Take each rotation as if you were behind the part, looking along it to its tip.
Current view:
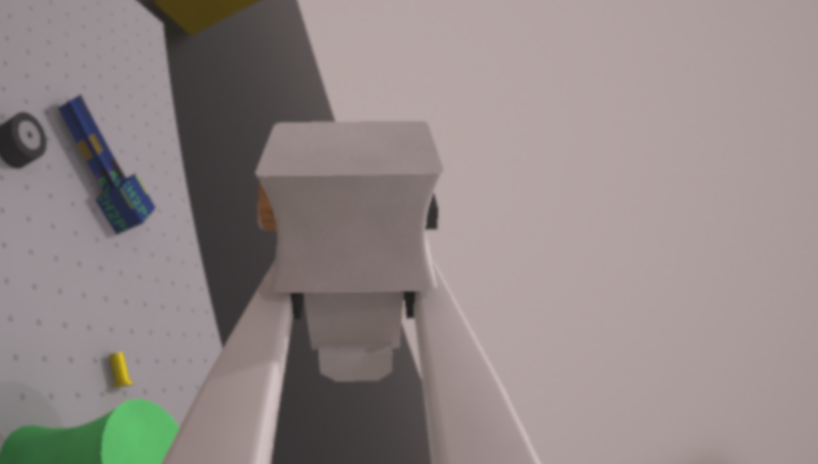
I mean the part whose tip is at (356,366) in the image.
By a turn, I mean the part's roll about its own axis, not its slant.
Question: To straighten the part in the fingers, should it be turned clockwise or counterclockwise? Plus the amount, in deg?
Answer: clockwise, 1°
